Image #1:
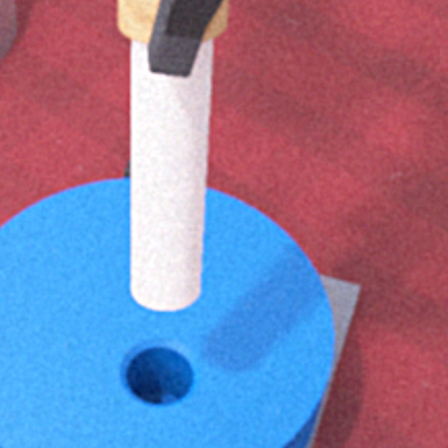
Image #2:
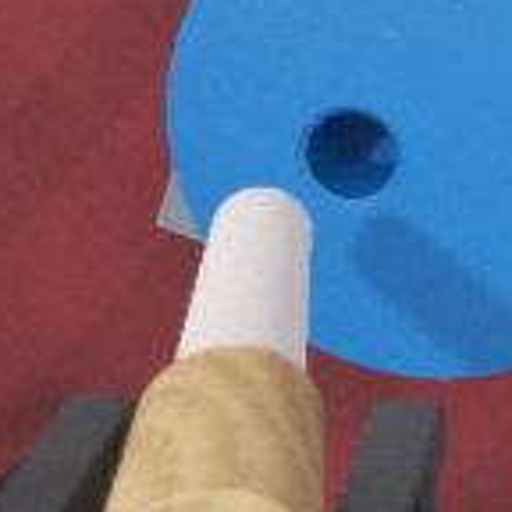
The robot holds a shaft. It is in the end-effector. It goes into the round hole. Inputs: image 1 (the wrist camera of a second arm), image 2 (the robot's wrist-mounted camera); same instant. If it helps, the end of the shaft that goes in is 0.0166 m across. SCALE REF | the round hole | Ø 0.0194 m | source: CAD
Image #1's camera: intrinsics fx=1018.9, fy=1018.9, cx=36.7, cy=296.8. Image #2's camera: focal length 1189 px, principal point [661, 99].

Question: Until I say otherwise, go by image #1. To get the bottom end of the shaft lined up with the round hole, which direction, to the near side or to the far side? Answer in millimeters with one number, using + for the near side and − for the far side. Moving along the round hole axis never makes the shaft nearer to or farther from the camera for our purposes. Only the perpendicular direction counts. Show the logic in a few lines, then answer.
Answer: Image #1: tip at [165, 288], round hole at [159, 372]
Image #2: tip at [261, 232], round hole at [349, 158]
Let g be the gap along the axis, d the offset away from image #1's camera, and s the offset to the right in image #1
s ≈ 0.8 mm
In image #1 it looks 20.6 mm out along the axis: 0.52 g + 0.85 d = 20.6
In image #2 it looks 19.6 mm out along the axis: 0.38 g - 0.58 d + 0.72 s = 19.6
Solving: g = 45.0 mm, d = -3.3 mm
Final answer: -3.3
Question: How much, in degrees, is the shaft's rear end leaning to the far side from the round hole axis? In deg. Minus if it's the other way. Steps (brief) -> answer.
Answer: If it were straight, the shaft would be seen about 36° from end-on
It's seen about 52° from end-on
Its rear end leans 52 - 36 = 16° to the far side, so its tip points to the near side
Final answer: 16
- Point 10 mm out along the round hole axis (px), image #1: [160, 353]
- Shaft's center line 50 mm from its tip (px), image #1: [170, 106]
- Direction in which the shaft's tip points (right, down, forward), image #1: [0.06, 0.78, 0.62]
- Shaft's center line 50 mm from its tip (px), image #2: [242, 358]
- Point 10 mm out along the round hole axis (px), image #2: [336, 172]
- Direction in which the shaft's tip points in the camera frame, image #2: [-0.26, -0.24, 0.94]
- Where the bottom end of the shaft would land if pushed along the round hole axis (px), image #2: [333, 160]
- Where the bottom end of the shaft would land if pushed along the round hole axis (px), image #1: [162, 382]
